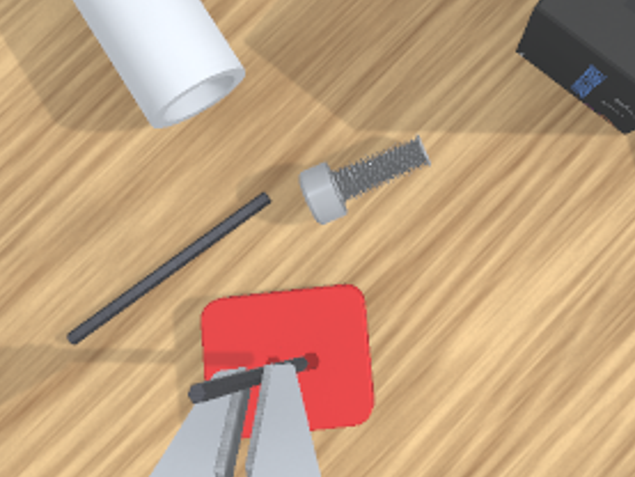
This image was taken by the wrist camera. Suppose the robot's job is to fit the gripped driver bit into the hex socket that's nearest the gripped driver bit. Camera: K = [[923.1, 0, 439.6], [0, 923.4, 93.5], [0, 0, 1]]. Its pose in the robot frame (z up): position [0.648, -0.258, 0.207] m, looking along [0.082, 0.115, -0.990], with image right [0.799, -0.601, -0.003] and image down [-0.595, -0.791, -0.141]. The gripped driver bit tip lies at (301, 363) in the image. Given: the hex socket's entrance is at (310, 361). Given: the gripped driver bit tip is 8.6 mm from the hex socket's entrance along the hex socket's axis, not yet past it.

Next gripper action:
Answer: Tilt the gripped driver bit's rear end 8° right and 3° toward the bottom of the picture, pivoting on its leading end. Shift the gripped driver bit 0.6 mm right and 0.8 mm toward the bottom of the picture. Then guide it straight in.
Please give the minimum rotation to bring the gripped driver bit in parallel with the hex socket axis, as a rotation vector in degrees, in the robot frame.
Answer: [8, 5, 0]
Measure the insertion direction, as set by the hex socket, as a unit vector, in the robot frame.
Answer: [0.00, 0.00, -1.00]
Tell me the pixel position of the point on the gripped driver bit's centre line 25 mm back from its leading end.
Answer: (259, 375)
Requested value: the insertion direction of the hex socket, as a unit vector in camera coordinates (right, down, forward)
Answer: [0.00, 0.14, 0.99]
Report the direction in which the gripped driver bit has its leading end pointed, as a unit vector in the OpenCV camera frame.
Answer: [0.15, 0.20, 0.97]
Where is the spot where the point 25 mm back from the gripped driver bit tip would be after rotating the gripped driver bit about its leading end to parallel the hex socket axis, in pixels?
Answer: (279, 384)
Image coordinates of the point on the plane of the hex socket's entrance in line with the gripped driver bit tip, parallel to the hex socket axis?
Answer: (307, 357)
